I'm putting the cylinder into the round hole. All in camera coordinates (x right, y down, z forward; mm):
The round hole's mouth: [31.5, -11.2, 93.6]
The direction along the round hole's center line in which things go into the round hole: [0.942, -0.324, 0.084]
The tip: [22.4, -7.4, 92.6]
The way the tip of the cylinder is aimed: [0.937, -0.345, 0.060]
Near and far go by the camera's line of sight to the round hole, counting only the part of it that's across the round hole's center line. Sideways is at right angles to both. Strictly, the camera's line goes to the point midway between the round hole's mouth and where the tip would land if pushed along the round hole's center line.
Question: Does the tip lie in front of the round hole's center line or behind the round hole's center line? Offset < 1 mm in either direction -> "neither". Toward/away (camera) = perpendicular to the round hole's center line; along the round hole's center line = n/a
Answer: neither

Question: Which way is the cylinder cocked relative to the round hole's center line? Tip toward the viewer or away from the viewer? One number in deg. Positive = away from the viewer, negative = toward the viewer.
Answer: -1.4

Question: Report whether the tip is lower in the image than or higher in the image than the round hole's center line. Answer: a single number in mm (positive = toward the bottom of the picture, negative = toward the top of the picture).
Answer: 0.6

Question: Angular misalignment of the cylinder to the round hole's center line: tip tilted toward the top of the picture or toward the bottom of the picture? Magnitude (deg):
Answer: Up, 1.3 degrees
